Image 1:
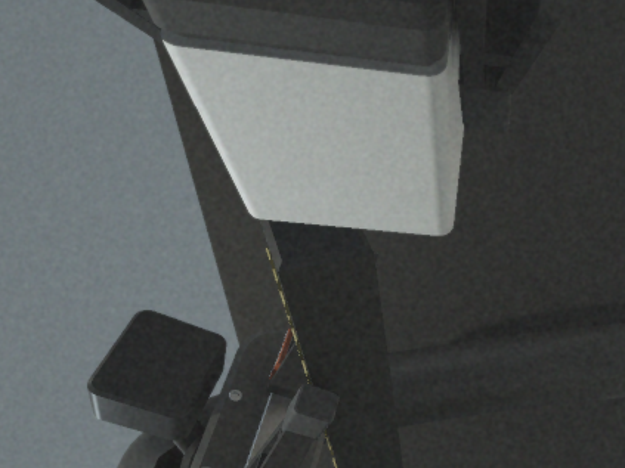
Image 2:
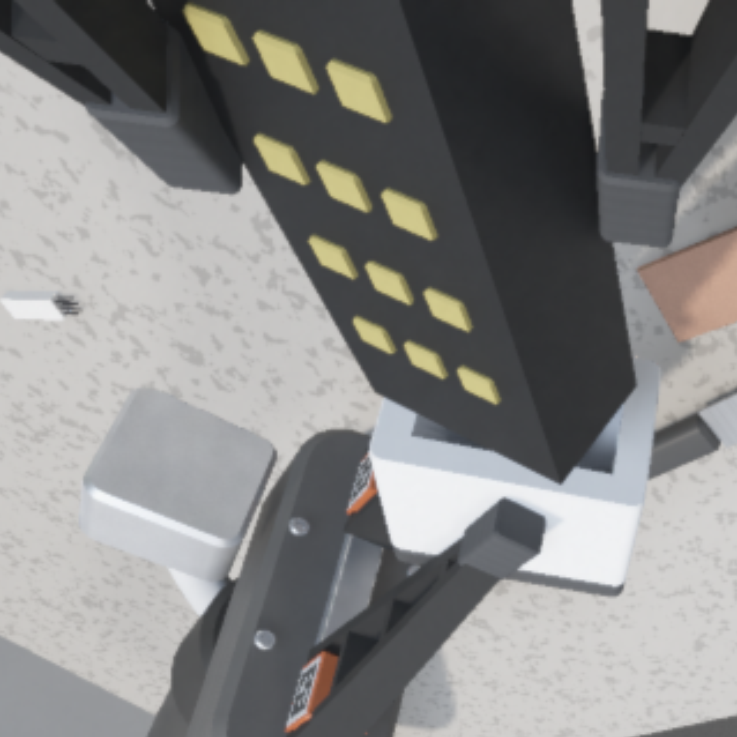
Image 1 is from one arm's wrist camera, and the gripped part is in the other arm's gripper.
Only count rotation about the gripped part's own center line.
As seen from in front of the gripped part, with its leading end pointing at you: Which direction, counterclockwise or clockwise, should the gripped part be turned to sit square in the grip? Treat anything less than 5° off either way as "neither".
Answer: Clockwise

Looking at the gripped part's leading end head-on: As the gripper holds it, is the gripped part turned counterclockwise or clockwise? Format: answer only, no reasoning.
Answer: Counterclockwise

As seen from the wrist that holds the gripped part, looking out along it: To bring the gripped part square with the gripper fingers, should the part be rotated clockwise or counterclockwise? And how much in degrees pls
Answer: 29° counterclockwise

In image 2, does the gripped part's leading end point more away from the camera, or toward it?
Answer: Away

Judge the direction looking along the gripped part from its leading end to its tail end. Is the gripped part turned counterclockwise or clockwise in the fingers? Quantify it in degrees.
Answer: 29° counterclockwise
